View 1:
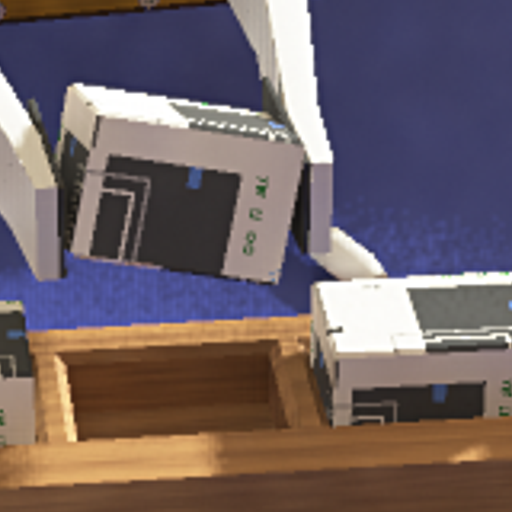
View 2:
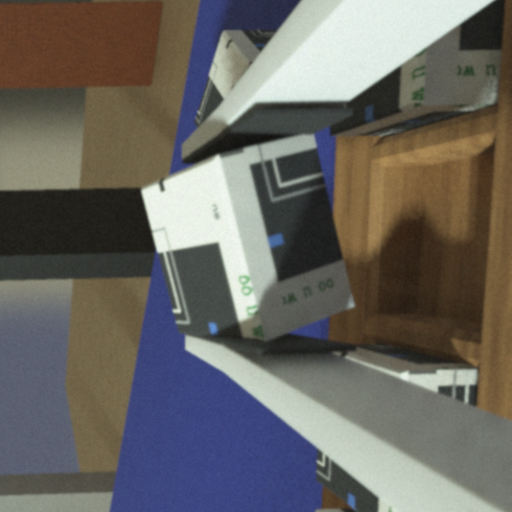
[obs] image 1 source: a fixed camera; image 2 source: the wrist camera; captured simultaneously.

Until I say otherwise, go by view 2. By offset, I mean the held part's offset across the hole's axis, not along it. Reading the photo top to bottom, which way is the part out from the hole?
Toward the top
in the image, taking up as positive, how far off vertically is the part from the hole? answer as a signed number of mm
+3.7 mm
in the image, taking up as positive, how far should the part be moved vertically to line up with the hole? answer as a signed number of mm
-3.7 mm
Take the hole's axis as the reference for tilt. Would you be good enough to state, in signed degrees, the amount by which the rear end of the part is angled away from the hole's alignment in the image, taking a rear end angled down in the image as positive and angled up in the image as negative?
+12.8°
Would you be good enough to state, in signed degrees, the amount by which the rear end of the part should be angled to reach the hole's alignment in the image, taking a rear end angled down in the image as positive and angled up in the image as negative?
-12.8°
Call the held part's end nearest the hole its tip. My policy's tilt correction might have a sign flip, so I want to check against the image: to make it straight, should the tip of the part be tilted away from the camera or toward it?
The tip should be tilted toward the camera.
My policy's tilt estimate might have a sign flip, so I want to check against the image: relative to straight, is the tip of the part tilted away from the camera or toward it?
The tip is tilted away from the camera.
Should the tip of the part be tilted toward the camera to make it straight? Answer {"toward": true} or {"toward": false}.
{"toward": true}
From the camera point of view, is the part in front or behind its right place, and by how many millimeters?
Behind, 3.2 mm
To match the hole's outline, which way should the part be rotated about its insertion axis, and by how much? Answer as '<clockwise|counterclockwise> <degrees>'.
clockwise 4.4
